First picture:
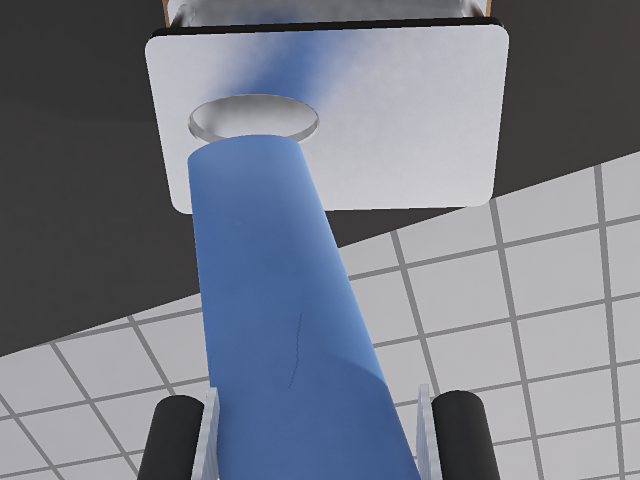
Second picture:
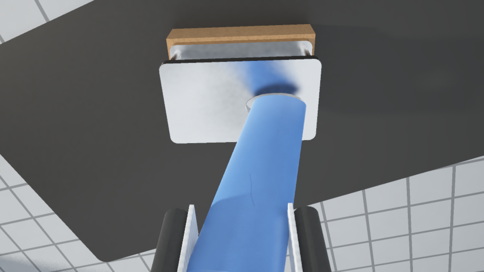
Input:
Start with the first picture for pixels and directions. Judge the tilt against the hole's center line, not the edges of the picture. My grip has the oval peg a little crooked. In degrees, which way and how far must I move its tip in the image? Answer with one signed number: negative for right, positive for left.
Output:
-11°

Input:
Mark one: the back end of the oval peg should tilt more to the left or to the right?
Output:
left

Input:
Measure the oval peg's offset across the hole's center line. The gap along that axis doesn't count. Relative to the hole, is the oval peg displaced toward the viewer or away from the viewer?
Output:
Away from the viewer

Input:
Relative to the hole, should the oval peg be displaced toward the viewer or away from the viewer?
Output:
Toward the viewer

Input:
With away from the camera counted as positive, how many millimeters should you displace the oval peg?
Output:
-5 mm

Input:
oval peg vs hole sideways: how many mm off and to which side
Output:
1 mm, left

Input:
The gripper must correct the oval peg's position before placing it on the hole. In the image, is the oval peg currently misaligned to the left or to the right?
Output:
To the left

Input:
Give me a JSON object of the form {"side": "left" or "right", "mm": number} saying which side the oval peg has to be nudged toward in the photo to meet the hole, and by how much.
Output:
{"side": "right", "mm": 1}

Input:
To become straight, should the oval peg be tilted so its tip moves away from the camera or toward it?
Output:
It should be tilted so its tip moves toward the camera.

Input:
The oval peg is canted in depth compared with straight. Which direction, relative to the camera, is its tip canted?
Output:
Away from the camera

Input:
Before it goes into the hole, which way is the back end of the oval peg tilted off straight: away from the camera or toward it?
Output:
The back end is tilted 3° toward the camera.
